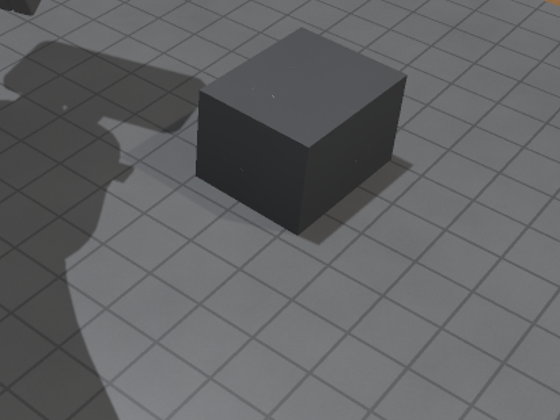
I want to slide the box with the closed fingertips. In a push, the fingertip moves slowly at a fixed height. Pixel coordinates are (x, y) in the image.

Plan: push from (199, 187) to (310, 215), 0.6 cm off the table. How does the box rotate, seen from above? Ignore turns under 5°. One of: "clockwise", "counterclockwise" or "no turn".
counterclockwise
